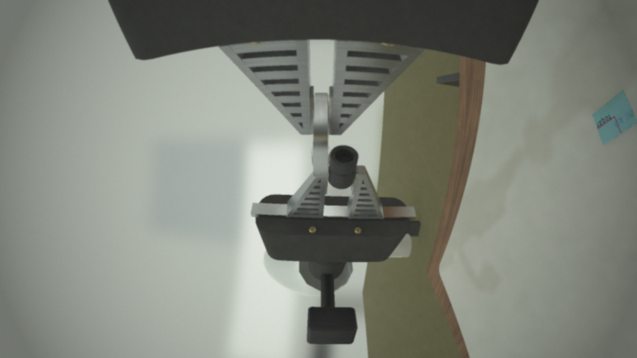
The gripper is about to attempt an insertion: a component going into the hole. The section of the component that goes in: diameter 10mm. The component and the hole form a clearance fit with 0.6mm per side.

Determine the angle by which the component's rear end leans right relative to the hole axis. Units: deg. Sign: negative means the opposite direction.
-0.7

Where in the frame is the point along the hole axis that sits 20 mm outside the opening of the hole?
(348, 127)

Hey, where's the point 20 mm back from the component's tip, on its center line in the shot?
(320, 138)

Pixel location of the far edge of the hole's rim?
(344, 147)

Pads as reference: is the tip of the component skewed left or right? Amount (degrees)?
0.1 degrees right

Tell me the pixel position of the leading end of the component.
(320, 161)

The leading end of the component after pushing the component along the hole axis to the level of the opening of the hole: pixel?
(320, 162)

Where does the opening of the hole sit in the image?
(344, 154)

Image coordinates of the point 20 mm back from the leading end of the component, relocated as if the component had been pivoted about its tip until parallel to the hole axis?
(322, 133)

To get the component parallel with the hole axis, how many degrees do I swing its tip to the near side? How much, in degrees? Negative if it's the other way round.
10.1

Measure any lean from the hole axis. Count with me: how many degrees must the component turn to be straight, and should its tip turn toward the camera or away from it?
10.1 degrees, toward the camera.

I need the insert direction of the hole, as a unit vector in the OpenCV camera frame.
[-0.03, 0.63, 0.78]

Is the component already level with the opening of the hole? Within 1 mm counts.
Yes

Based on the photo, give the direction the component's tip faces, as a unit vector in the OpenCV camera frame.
[0.00, 0.48, 0.87]

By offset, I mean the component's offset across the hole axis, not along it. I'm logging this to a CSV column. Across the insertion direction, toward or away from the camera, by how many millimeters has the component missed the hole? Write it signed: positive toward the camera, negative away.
9

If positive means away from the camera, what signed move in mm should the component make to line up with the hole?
+9 mm

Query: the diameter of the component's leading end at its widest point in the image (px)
18

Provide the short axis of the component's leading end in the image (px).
15
